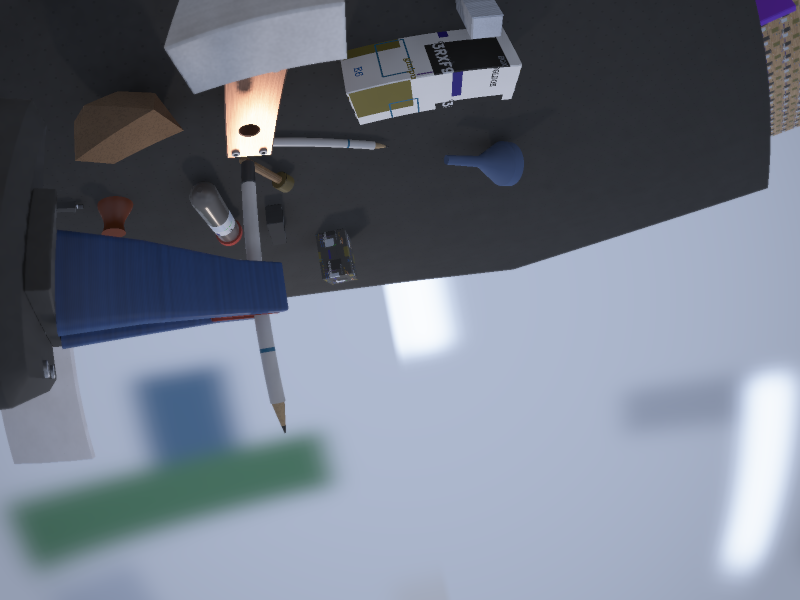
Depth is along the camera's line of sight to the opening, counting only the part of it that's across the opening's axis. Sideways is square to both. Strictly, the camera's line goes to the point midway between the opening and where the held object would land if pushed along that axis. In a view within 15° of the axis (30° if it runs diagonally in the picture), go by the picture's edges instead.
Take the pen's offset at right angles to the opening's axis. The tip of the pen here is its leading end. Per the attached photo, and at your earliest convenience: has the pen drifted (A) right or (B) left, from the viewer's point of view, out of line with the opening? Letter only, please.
B
